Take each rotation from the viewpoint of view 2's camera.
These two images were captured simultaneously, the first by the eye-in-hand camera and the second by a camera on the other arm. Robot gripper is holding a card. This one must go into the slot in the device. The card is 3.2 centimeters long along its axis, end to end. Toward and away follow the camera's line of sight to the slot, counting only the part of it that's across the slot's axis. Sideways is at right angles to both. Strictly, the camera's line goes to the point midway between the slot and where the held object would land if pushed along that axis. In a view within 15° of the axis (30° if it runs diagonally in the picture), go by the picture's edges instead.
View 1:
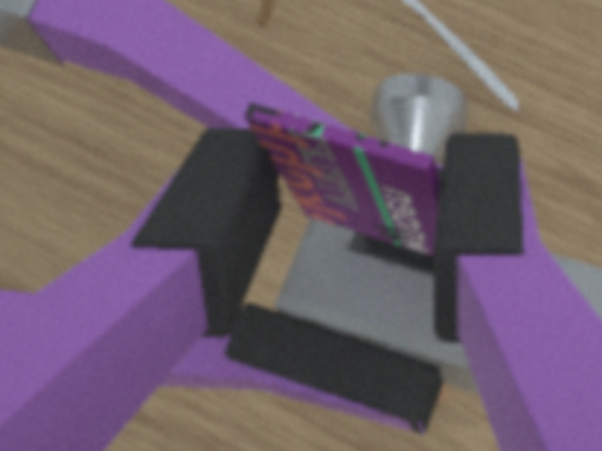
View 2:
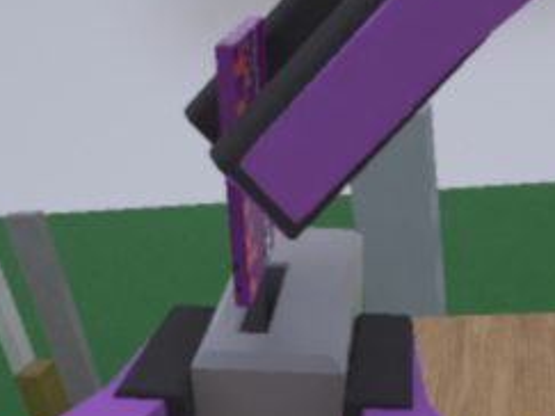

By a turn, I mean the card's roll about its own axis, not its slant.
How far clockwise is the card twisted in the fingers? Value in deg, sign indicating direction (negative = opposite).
18.2
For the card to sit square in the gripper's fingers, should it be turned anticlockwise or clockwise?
Anticlockwise
